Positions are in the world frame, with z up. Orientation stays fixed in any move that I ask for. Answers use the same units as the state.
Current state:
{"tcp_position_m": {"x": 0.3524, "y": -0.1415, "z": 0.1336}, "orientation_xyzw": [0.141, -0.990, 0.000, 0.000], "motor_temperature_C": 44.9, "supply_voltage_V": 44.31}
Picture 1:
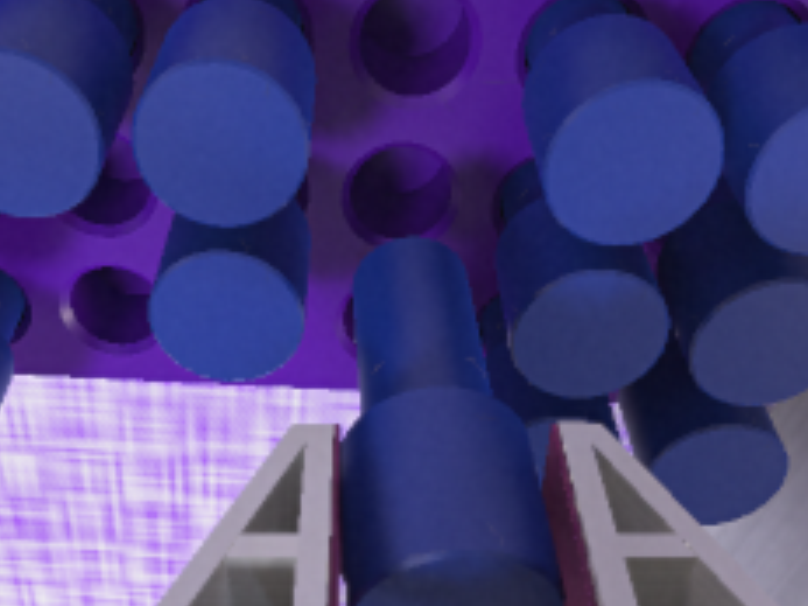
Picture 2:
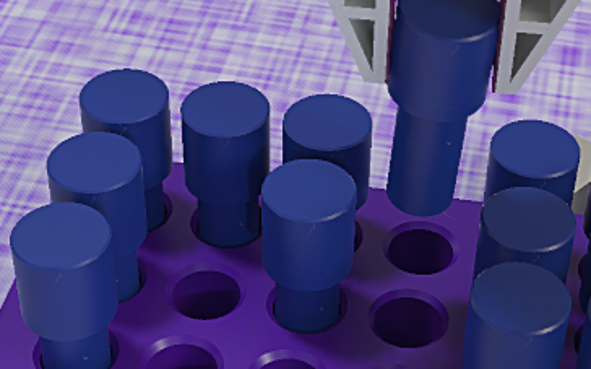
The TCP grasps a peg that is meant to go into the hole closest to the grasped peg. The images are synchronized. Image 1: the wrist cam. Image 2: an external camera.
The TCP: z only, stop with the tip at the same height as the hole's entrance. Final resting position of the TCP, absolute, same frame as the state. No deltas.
{"x": 0.3524, "y": -0.1415, "z": 0.0998}
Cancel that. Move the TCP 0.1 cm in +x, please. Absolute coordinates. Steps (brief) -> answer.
Now at {"x": 0.3524, "y": -0.1415, "z": 0.1336}
Move by {"x": 0.0010, "y": 0.0000, "z": 0.0000}
x: 0.3524 + 0.0010 = 0.3534
y: -0.1415 + 0.0000 = -0.1415
z: 0.1336 + 0.0000 = 0.1336
So: {"x": 0.3534, "y": -0.1415, "z": 0.1336}
